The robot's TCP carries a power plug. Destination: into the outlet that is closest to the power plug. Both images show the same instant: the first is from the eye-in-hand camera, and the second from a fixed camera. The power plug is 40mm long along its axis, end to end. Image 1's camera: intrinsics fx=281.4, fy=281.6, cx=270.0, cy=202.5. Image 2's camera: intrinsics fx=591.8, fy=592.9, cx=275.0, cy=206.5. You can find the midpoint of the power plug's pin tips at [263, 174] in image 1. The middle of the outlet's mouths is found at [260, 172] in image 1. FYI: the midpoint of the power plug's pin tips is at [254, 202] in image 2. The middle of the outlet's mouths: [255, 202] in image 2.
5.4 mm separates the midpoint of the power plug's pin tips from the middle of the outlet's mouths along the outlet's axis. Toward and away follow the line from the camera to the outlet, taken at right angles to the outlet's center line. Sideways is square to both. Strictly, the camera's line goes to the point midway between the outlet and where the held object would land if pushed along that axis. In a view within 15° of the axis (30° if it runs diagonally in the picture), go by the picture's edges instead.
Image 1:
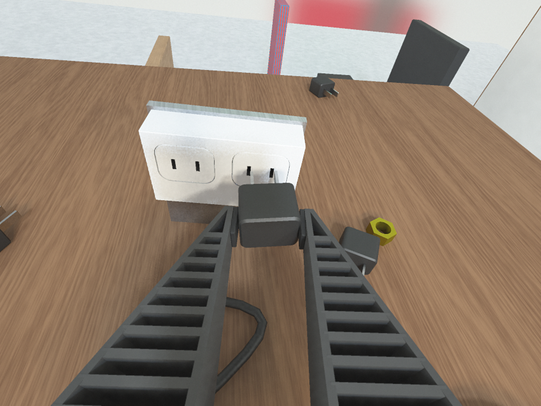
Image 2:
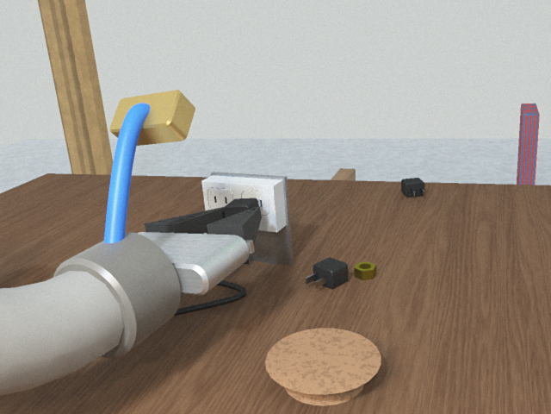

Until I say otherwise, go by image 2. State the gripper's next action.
Tilt the power plug's back end 3° toward the top of the picture and 4° away from the viewer, pivoting on its tip. Twist it 5° clockwise, as seen from its back end. Shift the power plug 1 mm toward the bottom of the picture and 3 mm away from the viewer. Then slide it straight in.
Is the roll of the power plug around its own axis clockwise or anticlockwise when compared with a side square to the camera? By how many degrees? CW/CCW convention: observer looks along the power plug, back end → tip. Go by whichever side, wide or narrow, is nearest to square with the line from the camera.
33° clockwise
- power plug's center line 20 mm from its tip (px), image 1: [266, 202]
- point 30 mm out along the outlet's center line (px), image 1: [258, 212]
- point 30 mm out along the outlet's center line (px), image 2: [240, 213]
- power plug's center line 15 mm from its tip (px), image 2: [247, 207]
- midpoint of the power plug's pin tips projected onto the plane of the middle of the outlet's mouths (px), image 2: [256, 200]
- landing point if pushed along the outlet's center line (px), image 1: [263, 168]
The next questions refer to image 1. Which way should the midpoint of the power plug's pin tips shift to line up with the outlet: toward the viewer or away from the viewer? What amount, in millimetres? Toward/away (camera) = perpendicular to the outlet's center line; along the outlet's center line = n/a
3 mm away
